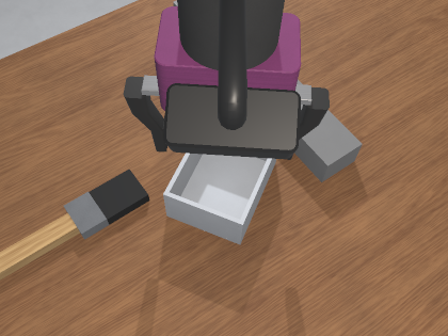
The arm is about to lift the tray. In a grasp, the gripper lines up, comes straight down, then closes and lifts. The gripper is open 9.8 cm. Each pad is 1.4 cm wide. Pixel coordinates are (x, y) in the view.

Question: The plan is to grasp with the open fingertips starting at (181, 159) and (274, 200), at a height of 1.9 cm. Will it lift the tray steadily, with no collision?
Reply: Yes
